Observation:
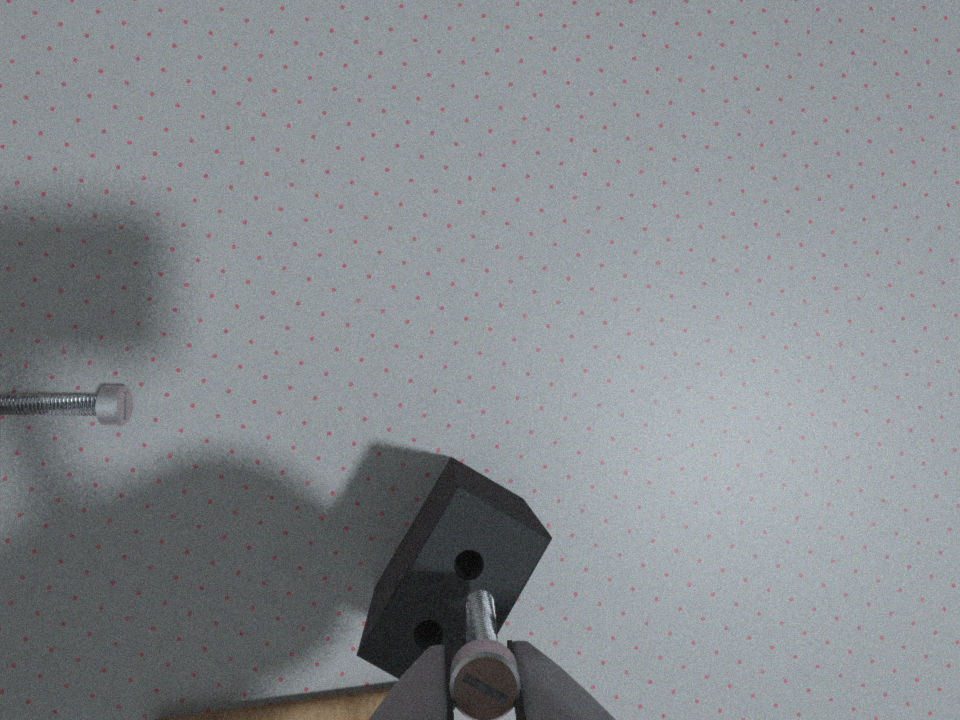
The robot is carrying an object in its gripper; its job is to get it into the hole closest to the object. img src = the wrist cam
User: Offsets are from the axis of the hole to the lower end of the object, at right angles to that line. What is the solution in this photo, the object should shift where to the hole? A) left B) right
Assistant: A

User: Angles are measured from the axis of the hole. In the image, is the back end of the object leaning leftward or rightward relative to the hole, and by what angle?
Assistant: Leftward, 3.1°

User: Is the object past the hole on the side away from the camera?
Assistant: Yes
